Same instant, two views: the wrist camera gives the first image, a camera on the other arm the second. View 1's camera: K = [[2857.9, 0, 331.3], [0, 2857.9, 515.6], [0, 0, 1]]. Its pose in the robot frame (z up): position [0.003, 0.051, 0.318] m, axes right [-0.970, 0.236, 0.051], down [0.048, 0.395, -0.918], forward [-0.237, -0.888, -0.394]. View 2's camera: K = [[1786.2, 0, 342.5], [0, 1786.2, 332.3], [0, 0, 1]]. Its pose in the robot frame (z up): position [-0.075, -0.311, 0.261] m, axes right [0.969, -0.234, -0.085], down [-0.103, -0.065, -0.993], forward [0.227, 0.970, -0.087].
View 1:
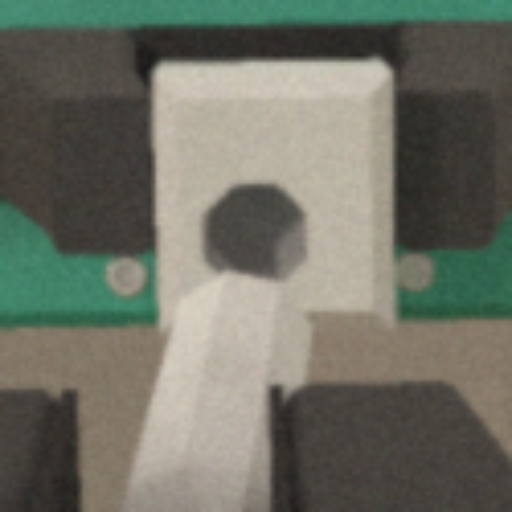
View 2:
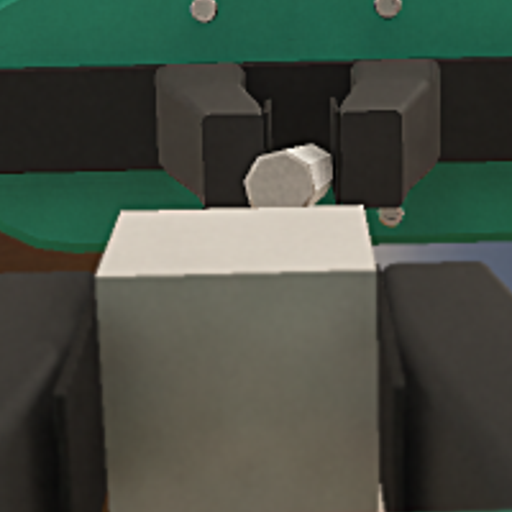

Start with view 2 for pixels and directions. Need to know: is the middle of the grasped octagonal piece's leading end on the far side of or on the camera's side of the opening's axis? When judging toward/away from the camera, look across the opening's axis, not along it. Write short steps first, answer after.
Tip at (279, 186), opening at (267, 356)
Gap along the axis ≈ 64.1 mm
Pushed straight in, it lands at (278, 345)
Its miss has a component of 11.2 px towards the camera
Scale that way ≈ 11.49 px/mm
Offset = 11.2 / 11.49 = 1.0 mm
=> Camera's side
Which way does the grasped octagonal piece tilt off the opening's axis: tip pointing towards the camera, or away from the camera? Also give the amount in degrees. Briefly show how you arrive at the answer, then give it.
Tip at (279, 186)
50 mm back along its center line: (303, 174)
If it were straight, that would be at (280, 114)
The difference has a component of 57.9 px away from the camera
At about 6.83 px/mm, that's 57.9 / 6.83 = 8.5 mm
Its back end leans asin(8.5 / 50) = 10° that way, so its tip points towards the camera
=> Towards, 10°
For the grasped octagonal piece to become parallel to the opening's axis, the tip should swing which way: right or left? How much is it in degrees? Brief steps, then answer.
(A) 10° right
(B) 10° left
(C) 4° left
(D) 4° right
Tip at (279, 186)
50 mm back along its center line: (303, 174)
If it were straight, that would be at (280, 114)
The difference has a component of 24.7 px right
At about 6.91 px/mm, that's 24.7 / 6.91 = 3.6 mm
Its back end leans asin(3.6 / 50) = 4° that way, so its tip points left
=> D
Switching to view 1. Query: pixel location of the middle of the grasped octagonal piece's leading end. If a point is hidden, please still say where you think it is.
(241, 337)
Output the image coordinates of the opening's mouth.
(256, 237)
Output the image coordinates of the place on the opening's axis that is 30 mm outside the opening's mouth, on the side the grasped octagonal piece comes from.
(256, 282)
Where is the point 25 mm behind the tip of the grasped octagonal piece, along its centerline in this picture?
(210, 489)
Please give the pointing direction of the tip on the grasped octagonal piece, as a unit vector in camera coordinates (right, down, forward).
[0.03, -0.37, 0.93]
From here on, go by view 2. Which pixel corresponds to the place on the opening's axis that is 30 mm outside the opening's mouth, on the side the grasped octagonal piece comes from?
(269, 266)
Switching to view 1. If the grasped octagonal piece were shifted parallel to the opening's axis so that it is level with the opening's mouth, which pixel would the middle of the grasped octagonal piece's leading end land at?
(243, 226)
